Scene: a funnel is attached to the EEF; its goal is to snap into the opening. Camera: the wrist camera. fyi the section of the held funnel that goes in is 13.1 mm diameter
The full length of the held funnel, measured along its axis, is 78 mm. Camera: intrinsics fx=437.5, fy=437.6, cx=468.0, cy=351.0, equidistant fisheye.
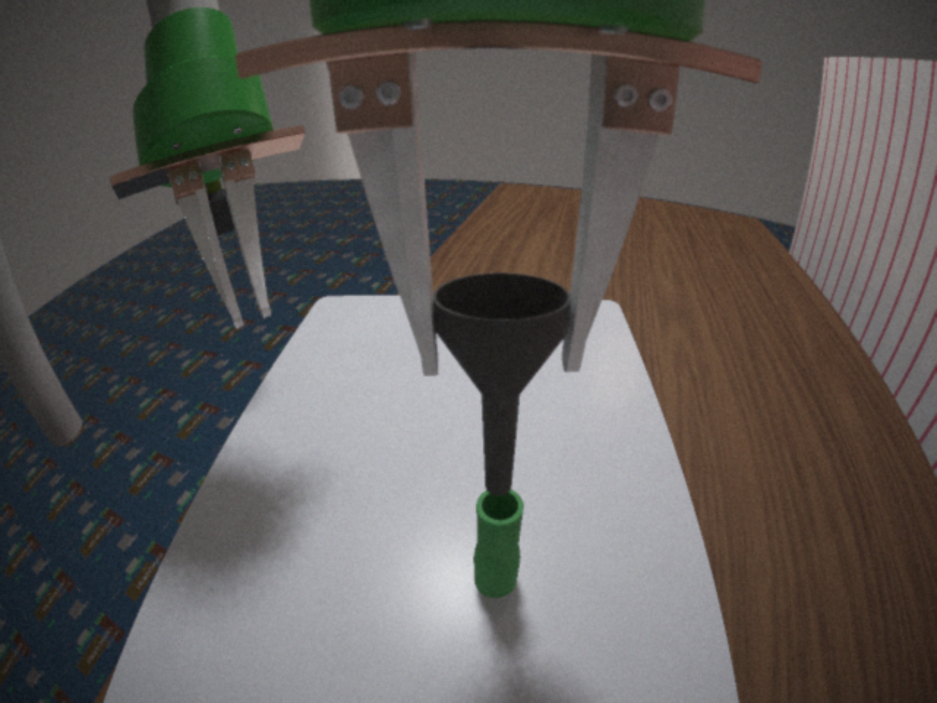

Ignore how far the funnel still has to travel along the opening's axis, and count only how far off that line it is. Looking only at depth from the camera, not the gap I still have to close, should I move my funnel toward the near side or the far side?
Toward the far side.
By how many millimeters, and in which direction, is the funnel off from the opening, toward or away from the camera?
5 mm toward the camera
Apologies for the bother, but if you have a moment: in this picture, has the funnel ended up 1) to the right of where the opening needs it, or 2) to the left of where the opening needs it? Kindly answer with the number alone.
2
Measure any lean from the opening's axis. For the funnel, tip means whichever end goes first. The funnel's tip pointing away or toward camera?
toward
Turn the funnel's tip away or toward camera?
away
